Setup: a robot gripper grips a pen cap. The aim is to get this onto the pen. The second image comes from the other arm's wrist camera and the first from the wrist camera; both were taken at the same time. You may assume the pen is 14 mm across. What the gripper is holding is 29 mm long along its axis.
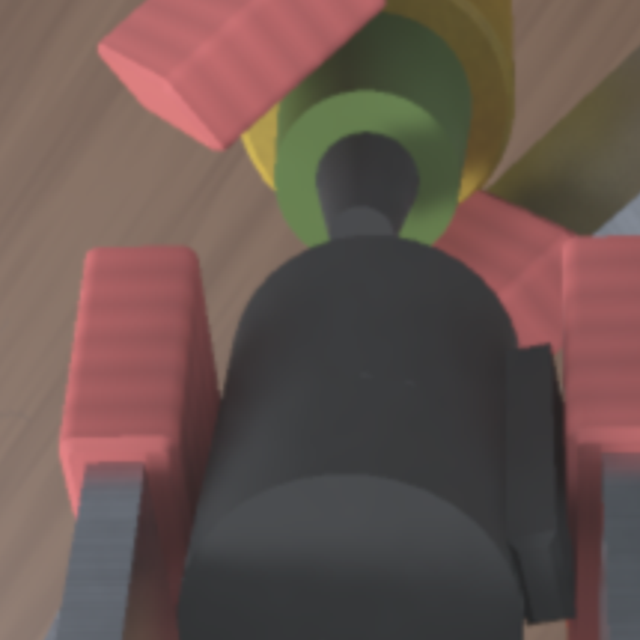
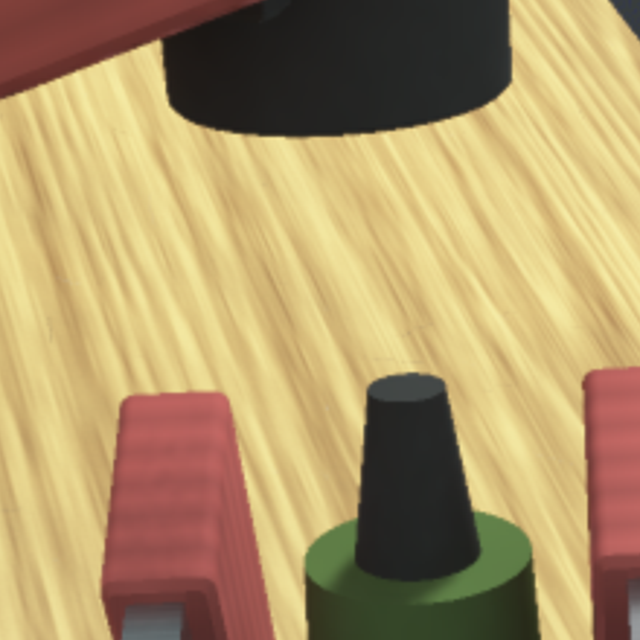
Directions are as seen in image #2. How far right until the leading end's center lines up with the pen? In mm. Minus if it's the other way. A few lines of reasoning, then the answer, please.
Leading end at (340, 92), pen at (406, 387)
Gap along the axis ≈ 15.8 mm
Pushed straight on, it lands at (364, 390)
Its miss has a component of 42.5 px left
Scale that way ≈ 18.91 px/mm
Offset = 42.5 / 18.91 = 2.2 mm
=> 2.2

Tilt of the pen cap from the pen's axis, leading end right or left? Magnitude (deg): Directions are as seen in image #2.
0°

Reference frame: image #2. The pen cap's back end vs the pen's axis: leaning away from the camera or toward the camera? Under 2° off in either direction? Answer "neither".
neither
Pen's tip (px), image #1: (361, 237)
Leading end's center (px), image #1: (376, 368)
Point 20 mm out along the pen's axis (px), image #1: (347, 373)
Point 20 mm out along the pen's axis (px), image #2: (379, 3)
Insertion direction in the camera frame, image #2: [0.05, 0.87, 0.49]
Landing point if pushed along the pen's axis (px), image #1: (385, 261)
